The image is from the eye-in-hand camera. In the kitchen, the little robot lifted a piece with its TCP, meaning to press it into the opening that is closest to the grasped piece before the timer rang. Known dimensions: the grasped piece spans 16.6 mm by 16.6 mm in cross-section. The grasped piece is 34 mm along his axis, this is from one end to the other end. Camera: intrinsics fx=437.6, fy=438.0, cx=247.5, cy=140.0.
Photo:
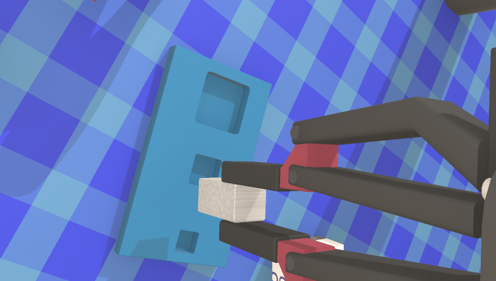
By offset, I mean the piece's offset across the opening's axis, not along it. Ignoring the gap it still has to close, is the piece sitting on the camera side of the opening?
Yes
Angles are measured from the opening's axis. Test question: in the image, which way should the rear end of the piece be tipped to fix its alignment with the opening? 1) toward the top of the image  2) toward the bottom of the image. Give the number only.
2
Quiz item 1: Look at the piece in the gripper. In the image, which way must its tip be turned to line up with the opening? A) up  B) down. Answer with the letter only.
A
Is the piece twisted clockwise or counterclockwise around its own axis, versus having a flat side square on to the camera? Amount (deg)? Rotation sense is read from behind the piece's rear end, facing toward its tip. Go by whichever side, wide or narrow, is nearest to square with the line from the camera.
Counterclockwise, 13°
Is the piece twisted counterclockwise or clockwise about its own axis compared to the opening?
Counterclockwise
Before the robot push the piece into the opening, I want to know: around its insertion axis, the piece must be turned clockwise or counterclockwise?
Clockwise
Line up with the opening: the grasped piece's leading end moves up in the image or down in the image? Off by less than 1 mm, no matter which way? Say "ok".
Up
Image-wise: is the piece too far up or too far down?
Too far down
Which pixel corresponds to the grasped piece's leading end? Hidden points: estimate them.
(213, 194)
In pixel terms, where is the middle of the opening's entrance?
(205, 171)
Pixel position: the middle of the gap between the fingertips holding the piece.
(236, 200)
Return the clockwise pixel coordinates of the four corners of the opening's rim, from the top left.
(196, 153), (222, 160), (214, 190), (187, 183)
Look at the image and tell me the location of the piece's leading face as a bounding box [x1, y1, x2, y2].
[197, 177, 227, 211]
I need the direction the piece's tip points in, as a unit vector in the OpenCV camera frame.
[-0.55, -0.01, 0.84]
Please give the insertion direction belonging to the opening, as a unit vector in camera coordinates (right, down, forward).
[-0.53, -0.07, 0.84]
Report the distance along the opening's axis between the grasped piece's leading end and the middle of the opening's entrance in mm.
25 mm
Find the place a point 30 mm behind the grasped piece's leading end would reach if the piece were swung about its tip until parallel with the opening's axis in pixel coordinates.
(244, 205)
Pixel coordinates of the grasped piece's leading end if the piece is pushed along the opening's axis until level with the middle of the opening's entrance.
(192, 186)
